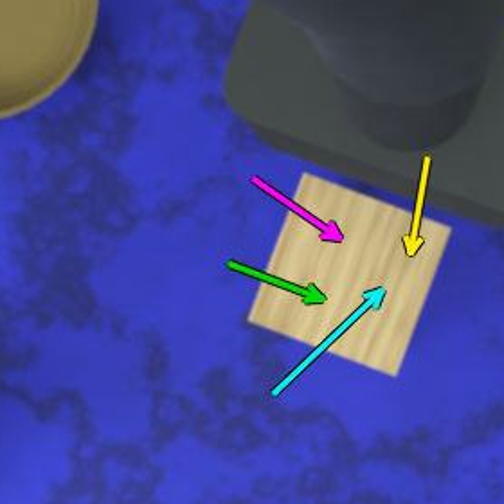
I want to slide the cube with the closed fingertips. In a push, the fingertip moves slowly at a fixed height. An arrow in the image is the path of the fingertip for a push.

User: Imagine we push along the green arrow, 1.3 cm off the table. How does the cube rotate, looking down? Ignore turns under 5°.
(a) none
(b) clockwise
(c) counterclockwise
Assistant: c
